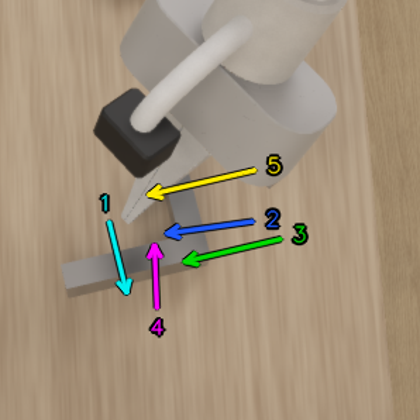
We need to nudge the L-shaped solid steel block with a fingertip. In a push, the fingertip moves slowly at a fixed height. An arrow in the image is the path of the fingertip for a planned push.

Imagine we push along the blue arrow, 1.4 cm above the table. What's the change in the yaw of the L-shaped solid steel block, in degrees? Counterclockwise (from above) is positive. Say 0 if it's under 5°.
0
